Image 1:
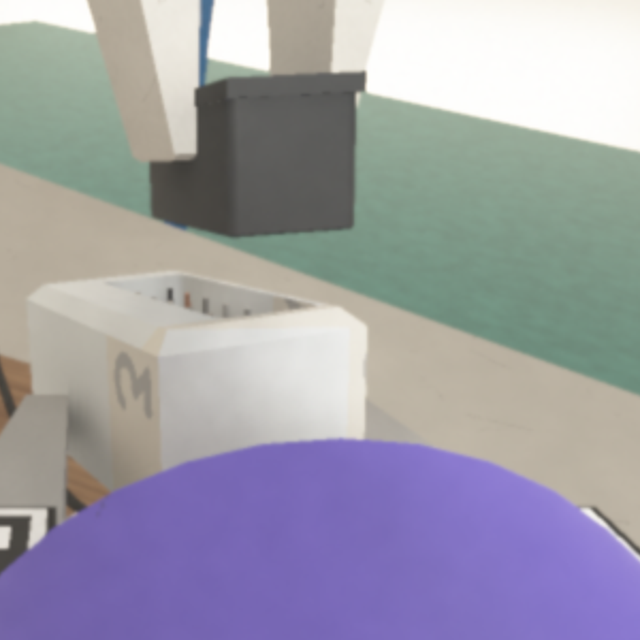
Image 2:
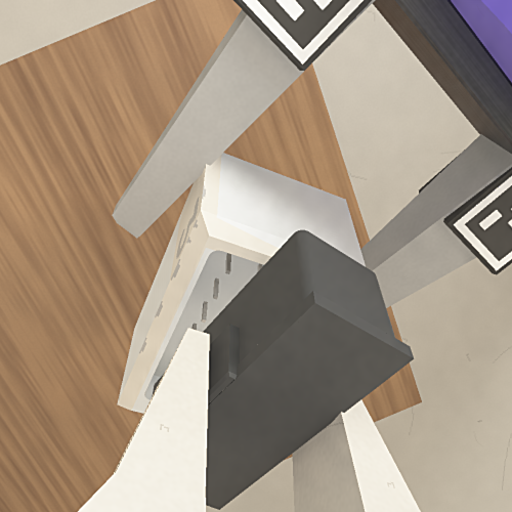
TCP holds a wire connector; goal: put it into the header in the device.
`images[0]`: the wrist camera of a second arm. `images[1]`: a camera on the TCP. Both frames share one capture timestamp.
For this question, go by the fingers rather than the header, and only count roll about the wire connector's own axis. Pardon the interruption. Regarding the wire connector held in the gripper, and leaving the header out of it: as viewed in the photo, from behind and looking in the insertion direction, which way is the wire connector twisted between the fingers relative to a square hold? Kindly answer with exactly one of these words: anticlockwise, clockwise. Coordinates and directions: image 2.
clockwise
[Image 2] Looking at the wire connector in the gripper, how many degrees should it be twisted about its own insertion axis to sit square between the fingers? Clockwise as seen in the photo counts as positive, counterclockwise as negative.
-12°
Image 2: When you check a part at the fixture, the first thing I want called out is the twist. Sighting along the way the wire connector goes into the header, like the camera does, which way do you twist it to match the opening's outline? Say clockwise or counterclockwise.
counterclockwise
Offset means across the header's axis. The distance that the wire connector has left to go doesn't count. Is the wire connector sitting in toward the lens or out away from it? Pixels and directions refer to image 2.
in
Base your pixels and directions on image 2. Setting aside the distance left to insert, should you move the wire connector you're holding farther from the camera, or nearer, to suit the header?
Farther
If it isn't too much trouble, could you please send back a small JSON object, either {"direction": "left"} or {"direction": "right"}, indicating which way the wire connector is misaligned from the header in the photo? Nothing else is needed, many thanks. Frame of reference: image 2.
{"direction": "right"}
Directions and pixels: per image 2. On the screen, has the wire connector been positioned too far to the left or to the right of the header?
It has been positioned too far to the right.
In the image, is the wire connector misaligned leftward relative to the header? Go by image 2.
No
